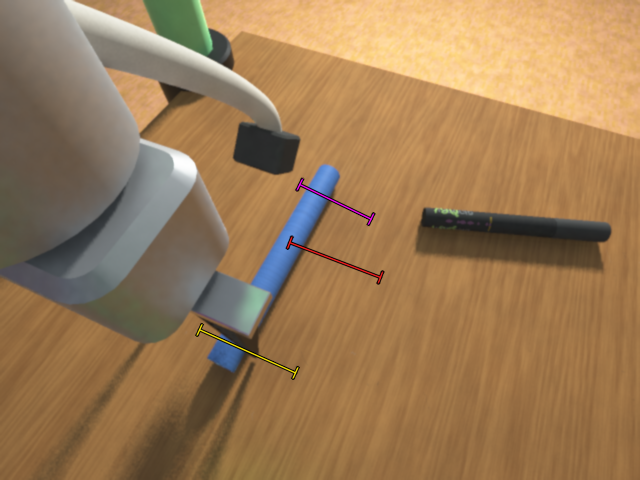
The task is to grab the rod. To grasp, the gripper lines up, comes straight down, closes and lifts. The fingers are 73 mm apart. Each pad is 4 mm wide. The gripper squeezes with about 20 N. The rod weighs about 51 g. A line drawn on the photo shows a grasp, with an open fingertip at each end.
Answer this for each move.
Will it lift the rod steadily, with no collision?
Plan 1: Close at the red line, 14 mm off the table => No
